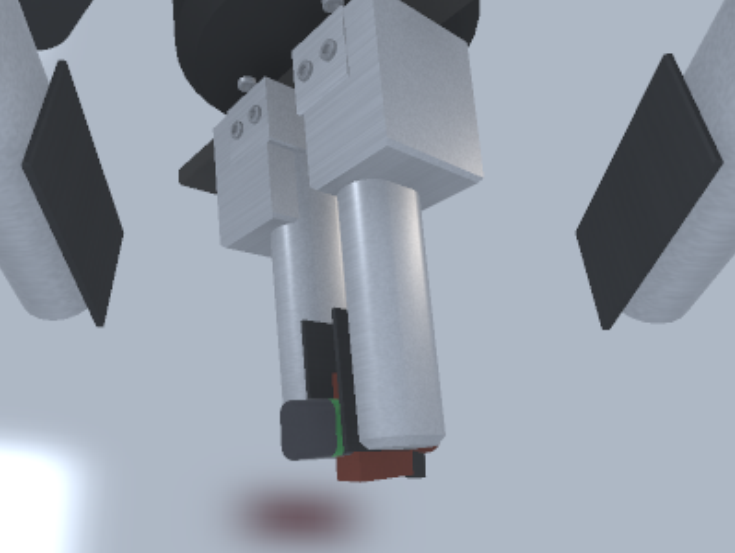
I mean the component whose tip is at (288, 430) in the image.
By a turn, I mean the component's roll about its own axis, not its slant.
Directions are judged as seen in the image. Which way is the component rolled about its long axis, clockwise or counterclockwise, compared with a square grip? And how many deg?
clockwise, 7°
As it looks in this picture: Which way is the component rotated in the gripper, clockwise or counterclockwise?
clockwise
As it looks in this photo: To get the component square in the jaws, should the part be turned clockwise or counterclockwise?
counterclockwise
